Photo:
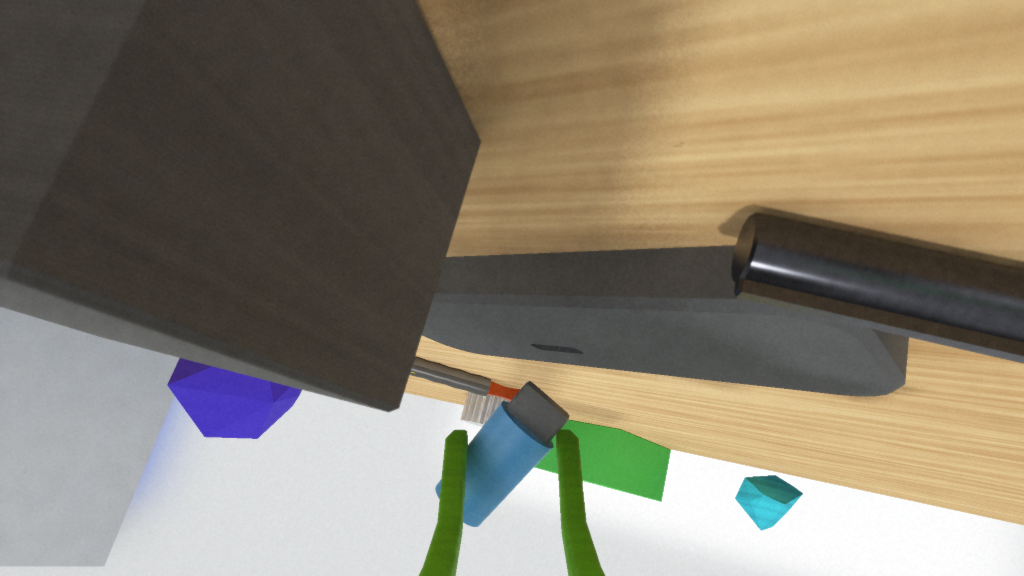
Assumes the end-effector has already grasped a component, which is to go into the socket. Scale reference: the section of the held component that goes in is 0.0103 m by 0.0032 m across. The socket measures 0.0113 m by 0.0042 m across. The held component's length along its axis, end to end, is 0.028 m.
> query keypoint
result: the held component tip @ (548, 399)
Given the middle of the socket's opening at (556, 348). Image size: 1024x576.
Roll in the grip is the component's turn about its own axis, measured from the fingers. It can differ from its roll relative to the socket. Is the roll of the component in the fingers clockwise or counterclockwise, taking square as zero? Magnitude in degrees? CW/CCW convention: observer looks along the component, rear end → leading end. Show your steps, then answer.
Across its leading end, its midline runs from (528, 381) to (569, 417)
Square in the fingers, that would run from (528, 383) to (569, 414)
So it's rolled about 15° counterclockwise
=> 15° counterclockwise

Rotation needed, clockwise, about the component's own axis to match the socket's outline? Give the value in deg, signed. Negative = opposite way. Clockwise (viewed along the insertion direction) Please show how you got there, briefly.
Across its leading end, its midline runs from (528, 381) to (569, 417)
Matched to the socket, that would run from (535, 382) to (562, 417)
So it's rolled about 38° clockwise
=> -38

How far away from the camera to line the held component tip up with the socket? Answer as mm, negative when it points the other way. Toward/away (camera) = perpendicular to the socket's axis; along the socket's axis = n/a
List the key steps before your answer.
Leading end at (548, 399), socket at (556, 348)
Gap along the axis ≈ 9.8 mm
Pushed straight in, it lands at (561, 348)
Its miss has a component of 1.5 px closer to the camera
Scale that way ≈ 1.04 px/mm
Offset = 1.5 / 1.04 = 1.4 mm
=> 1.4

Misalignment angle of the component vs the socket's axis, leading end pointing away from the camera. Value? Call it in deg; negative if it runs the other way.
-24

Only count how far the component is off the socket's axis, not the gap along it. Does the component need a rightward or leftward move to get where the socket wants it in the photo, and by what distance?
Leftward, 0.8 mm

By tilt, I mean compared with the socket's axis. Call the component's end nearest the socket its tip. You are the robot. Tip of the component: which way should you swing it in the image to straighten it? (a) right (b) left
b

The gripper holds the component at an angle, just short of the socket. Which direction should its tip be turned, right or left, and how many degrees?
Left, 26 degrees

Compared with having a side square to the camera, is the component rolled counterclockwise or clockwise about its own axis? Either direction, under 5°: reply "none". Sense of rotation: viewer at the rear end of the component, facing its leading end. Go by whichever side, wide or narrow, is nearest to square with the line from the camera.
none
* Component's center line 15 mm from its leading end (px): (498, 457)
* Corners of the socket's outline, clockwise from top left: (527, 343), (574, 347), (586, 354), (540, 349)
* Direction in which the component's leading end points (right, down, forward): [0.62, -0.77, -0.17]
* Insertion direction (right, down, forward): [0.25, -0.93, 0.27]
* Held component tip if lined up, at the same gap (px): (544, 399)
